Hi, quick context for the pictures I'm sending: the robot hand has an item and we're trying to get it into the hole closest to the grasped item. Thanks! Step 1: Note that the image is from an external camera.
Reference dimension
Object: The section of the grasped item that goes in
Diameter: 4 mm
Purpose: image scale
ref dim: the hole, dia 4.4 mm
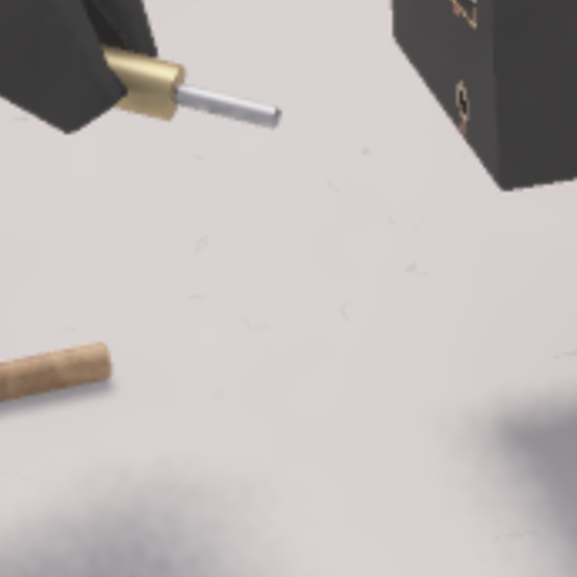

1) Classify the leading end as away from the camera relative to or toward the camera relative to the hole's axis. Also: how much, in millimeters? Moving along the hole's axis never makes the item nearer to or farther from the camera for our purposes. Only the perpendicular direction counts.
Unclear from this view: probably between 7 mm toward and 4 mm away. I'd look again from closer, or from another side.
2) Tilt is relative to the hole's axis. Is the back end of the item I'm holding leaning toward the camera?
No.
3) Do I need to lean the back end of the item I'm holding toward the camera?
Yes.
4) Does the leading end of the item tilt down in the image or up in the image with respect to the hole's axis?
Down
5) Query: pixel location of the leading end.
(278,119)
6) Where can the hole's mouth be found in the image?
(463,102)
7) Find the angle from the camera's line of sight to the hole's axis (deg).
77 degrees
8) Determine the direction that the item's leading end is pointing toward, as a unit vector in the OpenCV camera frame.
[0.97, 0.24, 0.01]
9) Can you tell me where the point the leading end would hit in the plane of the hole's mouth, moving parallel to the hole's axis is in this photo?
(462,91)
